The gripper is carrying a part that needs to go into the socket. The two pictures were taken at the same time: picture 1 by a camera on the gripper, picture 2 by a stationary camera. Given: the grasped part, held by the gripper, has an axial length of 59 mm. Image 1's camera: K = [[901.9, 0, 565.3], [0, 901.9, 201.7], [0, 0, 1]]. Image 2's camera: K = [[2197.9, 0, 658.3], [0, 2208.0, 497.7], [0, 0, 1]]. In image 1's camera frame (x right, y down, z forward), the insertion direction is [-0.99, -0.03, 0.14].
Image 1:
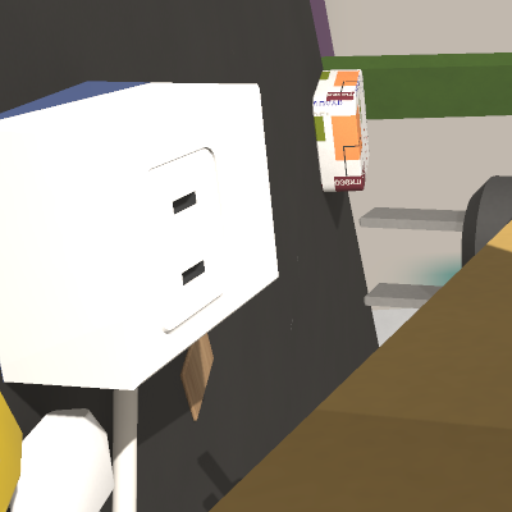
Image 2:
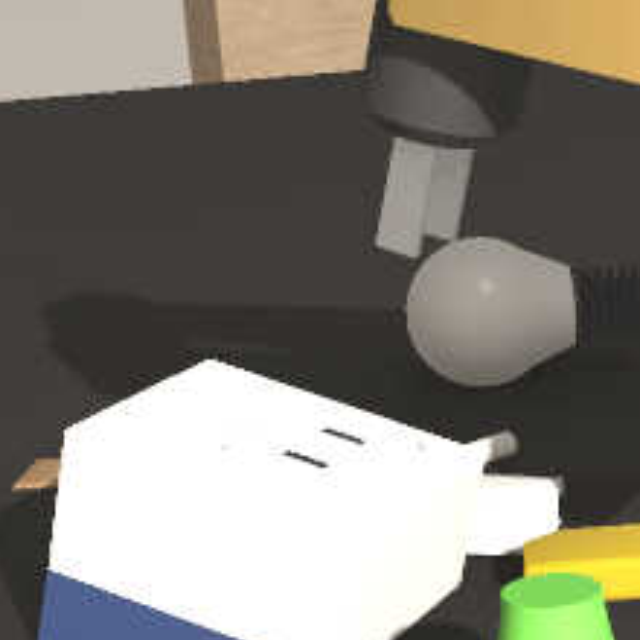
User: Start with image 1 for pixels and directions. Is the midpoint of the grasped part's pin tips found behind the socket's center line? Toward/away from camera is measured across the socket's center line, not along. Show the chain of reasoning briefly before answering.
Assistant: Image 1: tip at (368, 255), socket at (189, 237)
Image 2: tip at (416, 243), socket at (325, 447)
Let g be the gap along the axis, d the offset away from image 1's camera, and s the offset downward in image 1
s ≈ 1.7 mm
In image 1 it looks 26.1 mm out along the axis: 0.86 g + 0.51 d = 26.1
In image 2 it looks 8.0 mm across the axis (right is positive): -0.74 d + 0.68 s = 8.0
Solving: g = 35.8 mm, d = -9.2 mm
Answer: no
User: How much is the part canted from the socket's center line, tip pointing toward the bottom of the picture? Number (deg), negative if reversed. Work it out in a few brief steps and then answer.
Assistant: Tip at (368, 255)
10 mm back along its center line: (429, 258)
If it were straight, that would be at (429, 258)
The difference has a component of 0.4 px toward the bottom of the picture
At about 6.44 px/mm, that's 0.4 / 6.44 = 0.1 mm
Its rear end leans asin(0.1 / 10) = 1° that way, so its tip points toward the top of the picture
Answer: -1
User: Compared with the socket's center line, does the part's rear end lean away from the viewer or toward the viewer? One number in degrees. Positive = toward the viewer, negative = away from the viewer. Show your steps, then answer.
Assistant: Tip at (368, 255)
10 mm back along its center line: (429, 258)
If it were straight, that would be at (429, 258)
The difference has a component of 0.1 px toward the viewer
At about 1.86 px/mm, that's 0.1 / 1.86 = 0.1 mm
Its rear end leans asin(0.1 / 10) = 1° that way, so its tip points away from the viewer
Answer: +1
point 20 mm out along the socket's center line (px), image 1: (298, 242)
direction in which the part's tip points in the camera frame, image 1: [-0.99, -0.04, 0.15]
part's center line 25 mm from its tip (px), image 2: (447, 75)
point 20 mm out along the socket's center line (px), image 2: (345, 325)
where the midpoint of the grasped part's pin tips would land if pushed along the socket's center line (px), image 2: (375, 469)
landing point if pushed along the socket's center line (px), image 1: (157, 246)
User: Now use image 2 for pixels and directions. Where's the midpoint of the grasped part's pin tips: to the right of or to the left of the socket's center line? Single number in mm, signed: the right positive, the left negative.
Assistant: +8.0
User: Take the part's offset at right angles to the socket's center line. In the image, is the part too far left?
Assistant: No
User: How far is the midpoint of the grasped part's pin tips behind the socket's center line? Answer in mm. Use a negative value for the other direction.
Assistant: -4.9
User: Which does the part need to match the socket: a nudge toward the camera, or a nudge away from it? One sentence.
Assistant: It needs a nudge away from the camera.
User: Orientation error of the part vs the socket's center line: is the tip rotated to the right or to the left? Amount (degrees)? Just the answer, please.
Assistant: 0 degrees
